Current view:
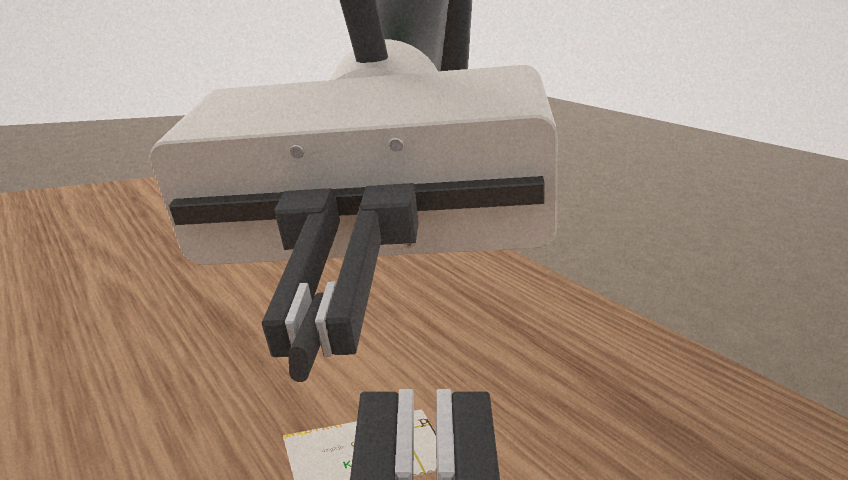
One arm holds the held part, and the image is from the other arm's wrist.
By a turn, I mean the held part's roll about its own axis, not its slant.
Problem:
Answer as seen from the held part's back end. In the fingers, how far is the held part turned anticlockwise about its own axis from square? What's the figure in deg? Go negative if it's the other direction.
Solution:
+8
